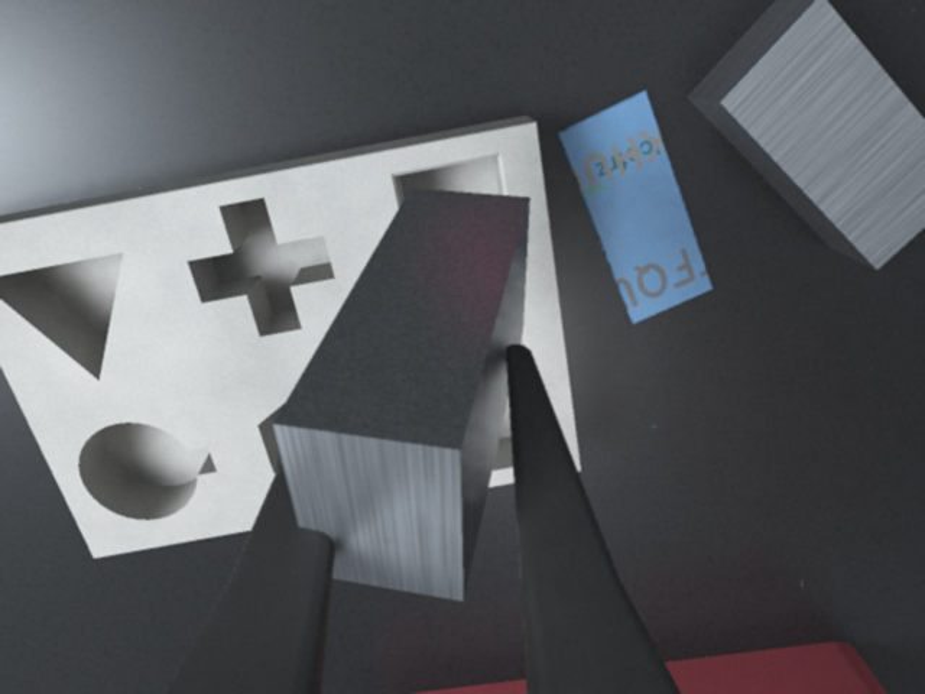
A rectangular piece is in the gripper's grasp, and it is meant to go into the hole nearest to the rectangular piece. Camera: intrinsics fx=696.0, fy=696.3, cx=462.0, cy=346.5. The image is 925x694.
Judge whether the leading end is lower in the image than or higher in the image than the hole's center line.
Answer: higher

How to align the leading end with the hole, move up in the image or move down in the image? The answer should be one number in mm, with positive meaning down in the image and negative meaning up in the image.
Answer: +4.5

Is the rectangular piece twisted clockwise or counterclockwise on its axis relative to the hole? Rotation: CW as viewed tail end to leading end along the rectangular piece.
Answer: clockwise

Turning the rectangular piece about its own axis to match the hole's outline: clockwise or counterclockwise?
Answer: counterclockwise

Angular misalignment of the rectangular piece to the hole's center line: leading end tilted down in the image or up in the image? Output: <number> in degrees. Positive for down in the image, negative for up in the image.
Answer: -15

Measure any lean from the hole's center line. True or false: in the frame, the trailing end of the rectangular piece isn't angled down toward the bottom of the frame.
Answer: False

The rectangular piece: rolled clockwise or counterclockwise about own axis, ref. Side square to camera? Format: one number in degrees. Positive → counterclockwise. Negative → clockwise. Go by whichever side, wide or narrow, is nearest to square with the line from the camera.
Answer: +17

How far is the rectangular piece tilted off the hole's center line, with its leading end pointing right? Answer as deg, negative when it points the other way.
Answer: +14

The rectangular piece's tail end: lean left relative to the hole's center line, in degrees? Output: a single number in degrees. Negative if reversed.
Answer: +14
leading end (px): [470, 262]
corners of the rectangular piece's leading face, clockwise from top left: [410, 187], [530, 197], [523, 330], [419, 318]
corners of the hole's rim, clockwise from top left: [395, 176], [498, 157], [517, 285], [421, 303]
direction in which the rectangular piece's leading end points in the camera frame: [0.20, -0.61, 0.77]

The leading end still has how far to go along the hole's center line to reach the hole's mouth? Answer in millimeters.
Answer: Hard to tell when looking along the axis: probably 35 to 57 mm. A look from the side would settle it.
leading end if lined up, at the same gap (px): [468, 280]
